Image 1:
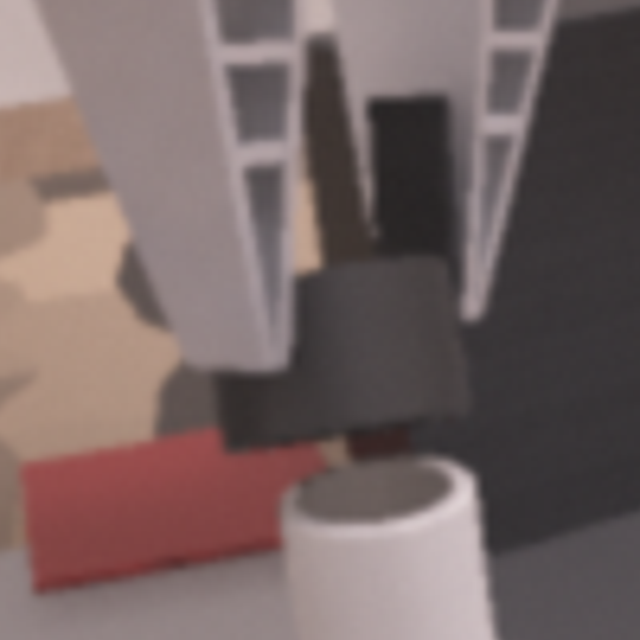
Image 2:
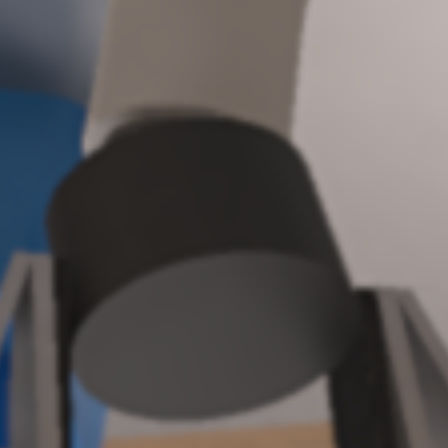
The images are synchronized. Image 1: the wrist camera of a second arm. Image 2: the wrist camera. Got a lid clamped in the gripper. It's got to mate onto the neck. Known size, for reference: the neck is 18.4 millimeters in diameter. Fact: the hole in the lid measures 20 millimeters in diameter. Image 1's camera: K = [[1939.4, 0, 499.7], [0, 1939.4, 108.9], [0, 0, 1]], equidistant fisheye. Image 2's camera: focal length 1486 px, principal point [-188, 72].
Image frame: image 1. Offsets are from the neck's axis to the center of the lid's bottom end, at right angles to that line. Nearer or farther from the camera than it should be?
farther

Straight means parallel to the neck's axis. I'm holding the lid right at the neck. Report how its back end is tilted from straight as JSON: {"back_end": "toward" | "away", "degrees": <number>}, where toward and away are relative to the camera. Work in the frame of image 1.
{"back_end": "away", "degrees": 22.2}

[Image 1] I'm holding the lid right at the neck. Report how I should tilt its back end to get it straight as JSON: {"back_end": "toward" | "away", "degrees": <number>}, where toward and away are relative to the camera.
{"back_end": "toward", "degrees": 22.2}

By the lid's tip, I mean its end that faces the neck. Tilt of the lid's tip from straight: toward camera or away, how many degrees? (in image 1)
Toward, 22.2°

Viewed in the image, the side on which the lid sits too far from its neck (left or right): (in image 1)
Left

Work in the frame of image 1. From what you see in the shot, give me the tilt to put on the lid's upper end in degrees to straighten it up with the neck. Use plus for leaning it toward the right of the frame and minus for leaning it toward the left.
1.8°

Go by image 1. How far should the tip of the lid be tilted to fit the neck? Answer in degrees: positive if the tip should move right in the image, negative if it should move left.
-1.8°
